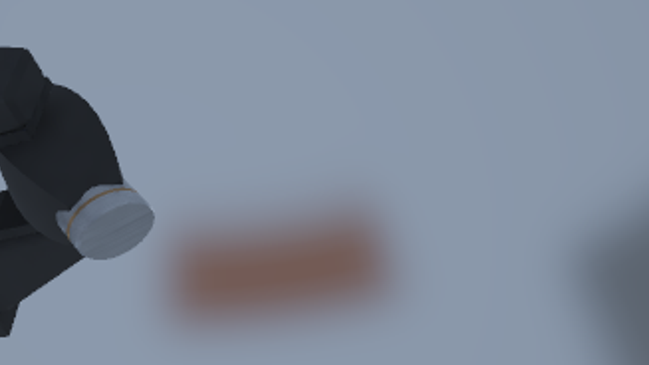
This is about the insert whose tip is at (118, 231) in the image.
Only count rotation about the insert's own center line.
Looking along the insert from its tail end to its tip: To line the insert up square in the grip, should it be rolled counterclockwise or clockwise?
Clockwise
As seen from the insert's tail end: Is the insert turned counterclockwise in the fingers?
Yes
